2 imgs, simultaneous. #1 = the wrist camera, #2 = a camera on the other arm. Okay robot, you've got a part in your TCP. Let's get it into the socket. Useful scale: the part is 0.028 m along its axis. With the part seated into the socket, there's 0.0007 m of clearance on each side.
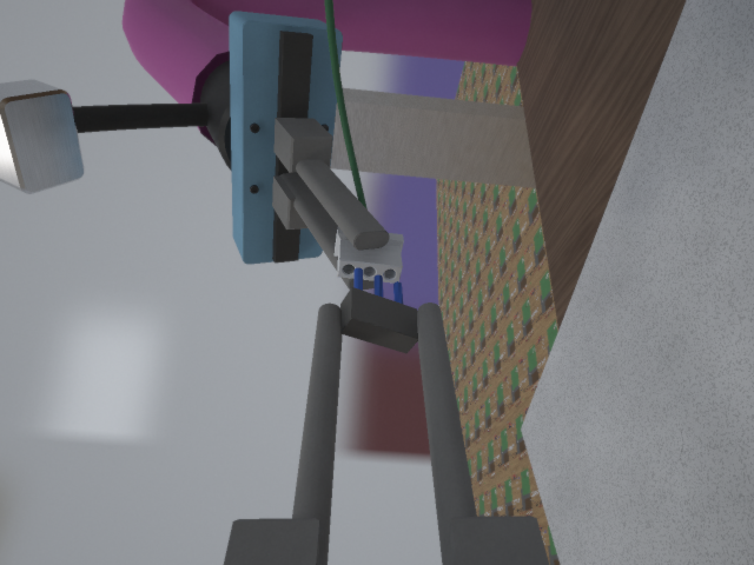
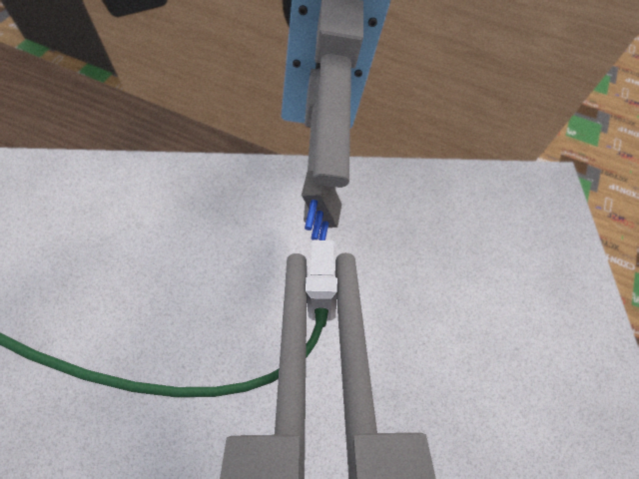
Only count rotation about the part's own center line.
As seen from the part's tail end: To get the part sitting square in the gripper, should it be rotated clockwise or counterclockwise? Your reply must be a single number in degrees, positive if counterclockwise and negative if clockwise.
+27
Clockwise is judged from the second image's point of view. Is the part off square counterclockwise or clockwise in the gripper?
Counterclockwise
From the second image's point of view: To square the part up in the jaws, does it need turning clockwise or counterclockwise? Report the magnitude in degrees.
Clockwise, 27°
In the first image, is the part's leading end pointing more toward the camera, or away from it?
Away
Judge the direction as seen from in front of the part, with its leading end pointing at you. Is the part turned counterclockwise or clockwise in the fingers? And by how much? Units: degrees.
Counterclockwise, 27°
